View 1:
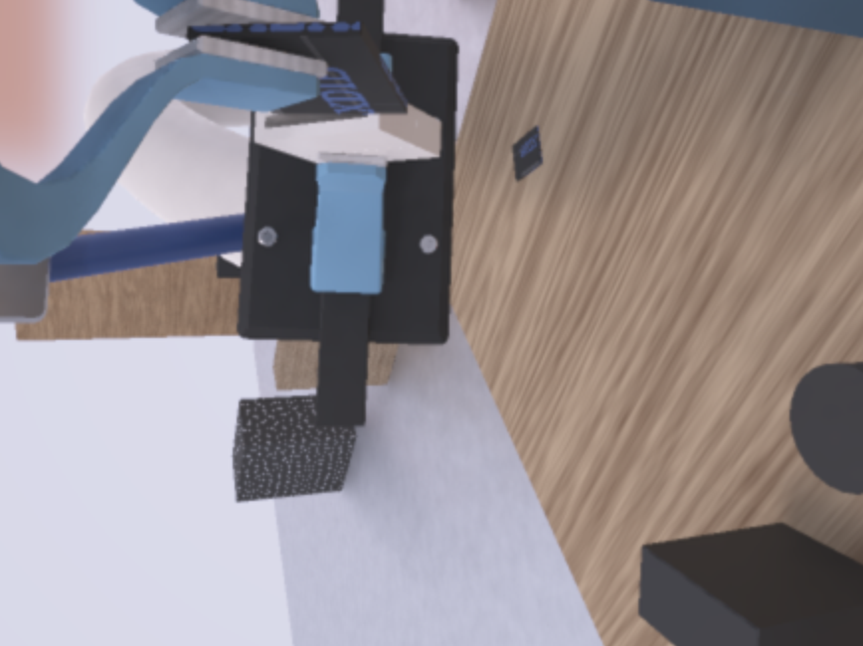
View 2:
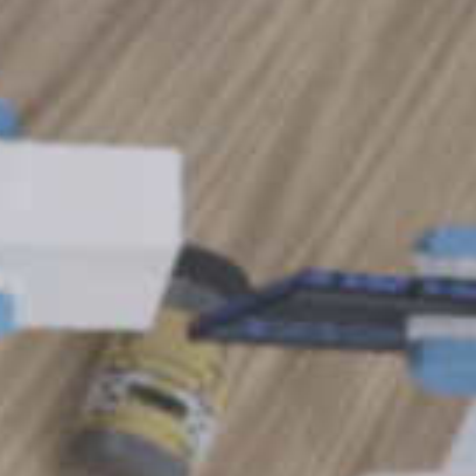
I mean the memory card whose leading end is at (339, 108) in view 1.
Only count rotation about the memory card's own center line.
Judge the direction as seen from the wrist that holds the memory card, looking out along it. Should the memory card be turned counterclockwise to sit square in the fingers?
Yes
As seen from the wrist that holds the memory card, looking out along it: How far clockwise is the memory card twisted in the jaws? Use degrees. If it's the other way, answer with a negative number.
2
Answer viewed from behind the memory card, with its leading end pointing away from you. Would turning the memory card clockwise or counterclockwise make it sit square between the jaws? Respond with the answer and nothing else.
Counterclockwise
